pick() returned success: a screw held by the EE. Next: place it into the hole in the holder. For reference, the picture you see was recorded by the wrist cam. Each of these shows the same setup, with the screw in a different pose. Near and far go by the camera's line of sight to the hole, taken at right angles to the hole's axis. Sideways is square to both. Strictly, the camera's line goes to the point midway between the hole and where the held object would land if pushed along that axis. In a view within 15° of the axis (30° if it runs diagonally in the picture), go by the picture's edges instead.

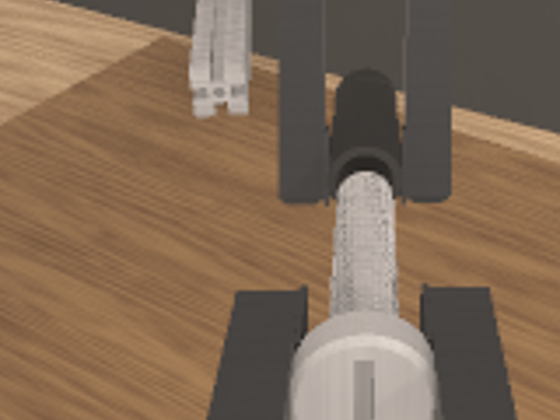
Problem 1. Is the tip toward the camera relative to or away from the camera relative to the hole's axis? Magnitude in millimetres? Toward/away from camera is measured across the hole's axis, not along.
0 mm
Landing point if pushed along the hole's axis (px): (365, 181)

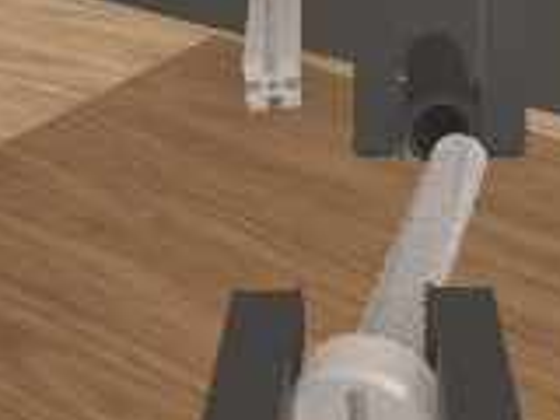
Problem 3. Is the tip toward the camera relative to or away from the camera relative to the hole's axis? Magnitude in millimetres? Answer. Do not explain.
Away, 2 mm
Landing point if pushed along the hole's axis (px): (458, 142)

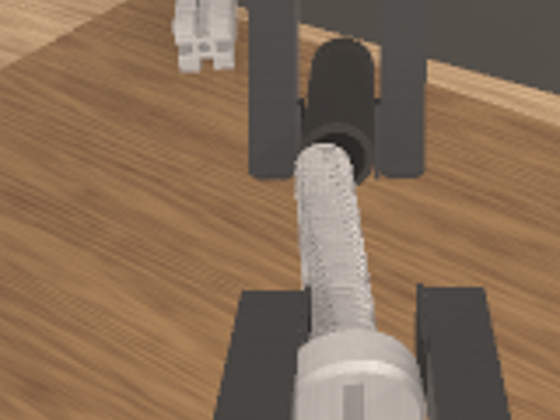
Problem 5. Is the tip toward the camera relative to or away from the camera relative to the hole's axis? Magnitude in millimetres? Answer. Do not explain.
Toward, 1 mm
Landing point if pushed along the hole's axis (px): (323, 154)

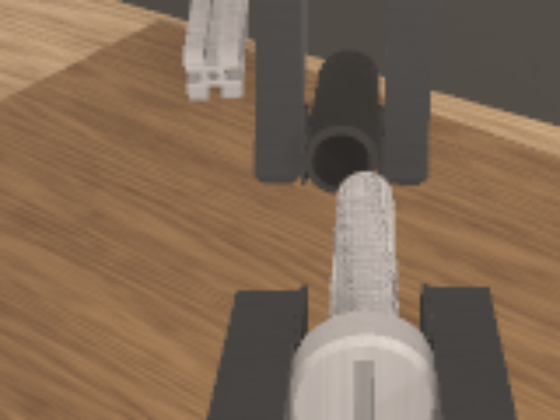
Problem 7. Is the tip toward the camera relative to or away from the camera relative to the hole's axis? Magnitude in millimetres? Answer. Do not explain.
Away, 4 mm
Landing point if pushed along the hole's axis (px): (365, 181)

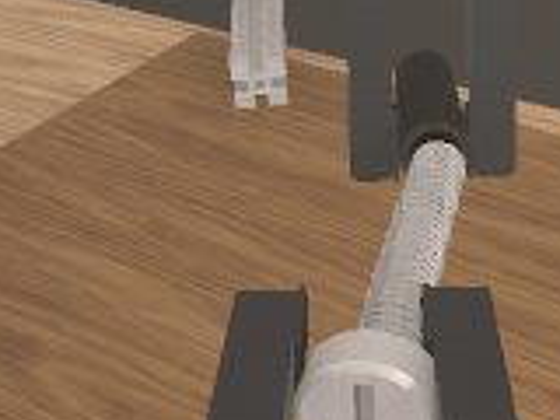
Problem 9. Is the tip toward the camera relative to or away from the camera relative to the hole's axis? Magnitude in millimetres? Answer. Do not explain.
Toward, 4 mm
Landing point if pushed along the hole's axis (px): (435, 138)

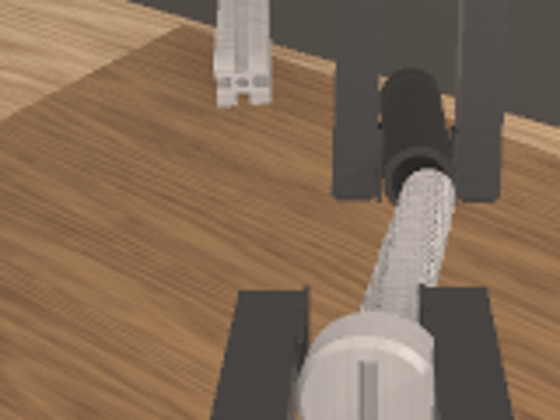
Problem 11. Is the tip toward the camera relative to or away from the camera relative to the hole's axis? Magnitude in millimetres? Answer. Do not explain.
Toward, 1 mm
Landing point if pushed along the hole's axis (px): (426, 173)

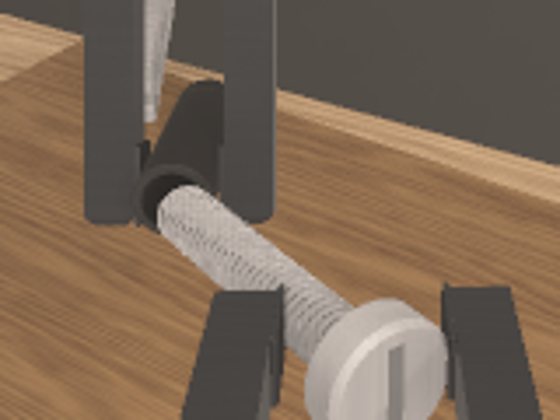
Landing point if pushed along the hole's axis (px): (187, 201)

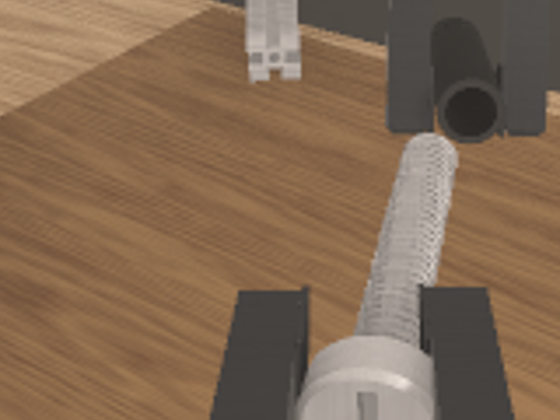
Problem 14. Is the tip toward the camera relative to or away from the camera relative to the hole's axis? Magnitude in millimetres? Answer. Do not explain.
Toward, 2 mm
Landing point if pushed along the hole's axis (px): (424, 111)
